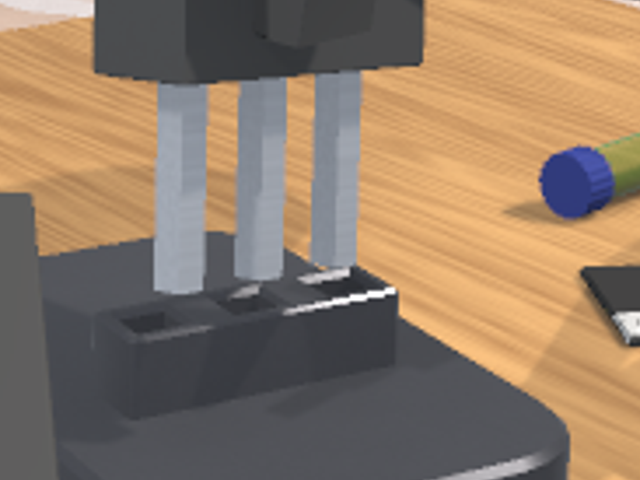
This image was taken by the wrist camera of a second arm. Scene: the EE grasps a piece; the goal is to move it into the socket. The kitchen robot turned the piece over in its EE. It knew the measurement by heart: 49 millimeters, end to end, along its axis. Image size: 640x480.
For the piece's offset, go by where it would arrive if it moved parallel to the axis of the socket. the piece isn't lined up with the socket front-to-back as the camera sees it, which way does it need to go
back, away from the camera
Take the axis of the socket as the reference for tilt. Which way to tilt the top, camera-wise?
Toward the camera.
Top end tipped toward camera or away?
away
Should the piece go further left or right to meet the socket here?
left
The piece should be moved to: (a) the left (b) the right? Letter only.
a
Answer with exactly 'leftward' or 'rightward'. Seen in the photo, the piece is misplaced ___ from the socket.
rightward
